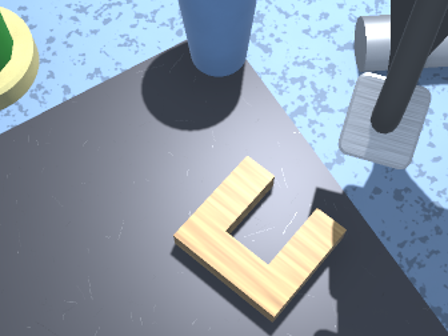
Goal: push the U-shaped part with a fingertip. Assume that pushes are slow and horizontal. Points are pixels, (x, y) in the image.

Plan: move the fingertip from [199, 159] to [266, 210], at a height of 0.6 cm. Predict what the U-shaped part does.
It slides, and turns clockwise by about 20° (seen from above).

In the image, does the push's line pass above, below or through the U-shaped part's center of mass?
Above it
